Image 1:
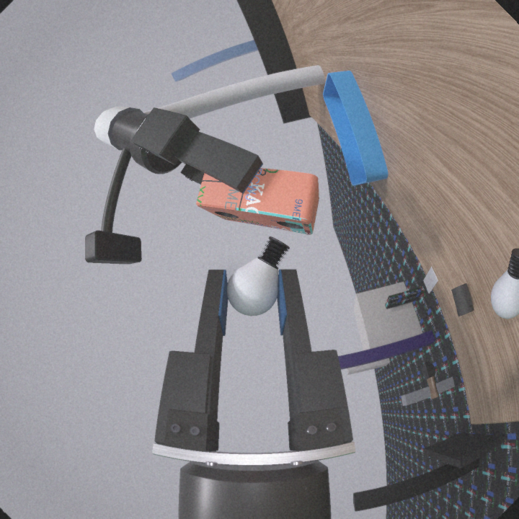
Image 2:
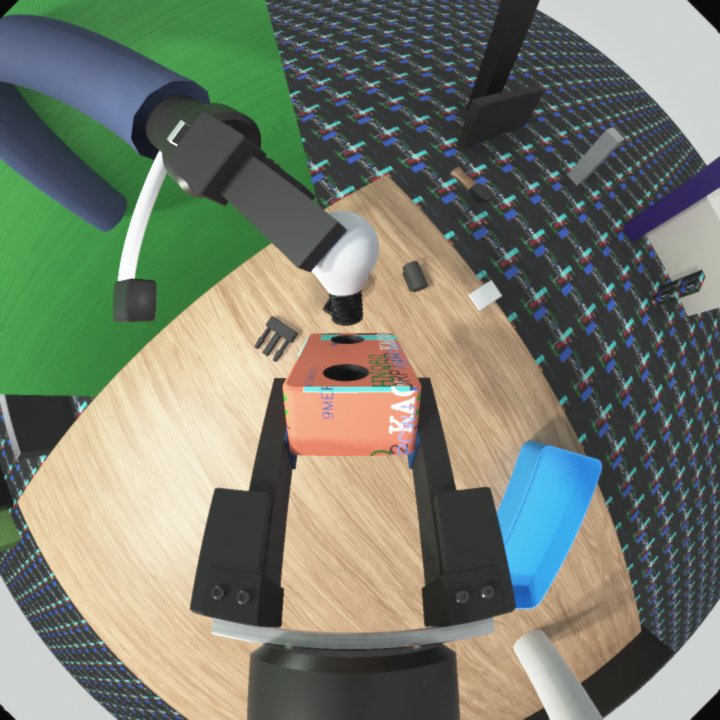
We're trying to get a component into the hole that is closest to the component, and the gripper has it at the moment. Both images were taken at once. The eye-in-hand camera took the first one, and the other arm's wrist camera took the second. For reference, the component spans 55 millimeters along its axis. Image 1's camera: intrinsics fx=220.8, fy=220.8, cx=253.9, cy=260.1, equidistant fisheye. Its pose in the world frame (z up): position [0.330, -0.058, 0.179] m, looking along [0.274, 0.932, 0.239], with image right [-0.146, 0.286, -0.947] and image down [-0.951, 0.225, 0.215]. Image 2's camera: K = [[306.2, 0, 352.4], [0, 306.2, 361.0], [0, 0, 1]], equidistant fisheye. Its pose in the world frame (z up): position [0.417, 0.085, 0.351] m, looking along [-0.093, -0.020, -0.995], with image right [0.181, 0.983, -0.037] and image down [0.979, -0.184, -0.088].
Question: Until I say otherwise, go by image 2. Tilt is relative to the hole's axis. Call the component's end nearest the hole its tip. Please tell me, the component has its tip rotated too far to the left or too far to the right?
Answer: Too far to the right.
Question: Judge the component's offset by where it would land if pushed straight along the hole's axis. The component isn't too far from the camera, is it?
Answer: No, it isn't.
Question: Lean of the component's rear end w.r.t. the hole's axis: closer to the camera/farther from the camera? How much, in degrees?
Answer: closer, 17°
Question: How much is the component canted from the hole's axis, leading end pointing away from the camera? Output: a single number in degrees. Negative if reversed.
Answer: 17
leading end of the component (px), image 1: (279, 241)
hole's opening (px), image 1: (290, 225)
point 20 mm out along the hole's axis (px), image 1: (283, 254)
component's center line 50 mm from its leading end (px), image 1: (243, 305)
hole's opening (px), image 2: (347, 339)
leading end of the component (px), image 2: (347, 318)
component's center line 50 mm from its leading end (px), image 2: (339, 223)
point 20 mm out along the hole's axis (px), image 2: (347, 303)
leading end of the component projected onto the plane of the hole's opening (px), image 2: (347, 341)
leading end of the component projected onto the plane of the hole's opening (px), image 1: (283, 224)
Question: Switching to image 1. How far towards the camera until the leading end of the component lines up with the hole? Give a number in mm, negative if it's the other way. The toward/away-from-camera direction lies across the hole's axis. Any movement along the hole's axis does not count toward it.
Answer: 0.9
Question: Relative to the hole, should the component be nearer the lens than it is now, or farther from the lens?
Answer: Nearer
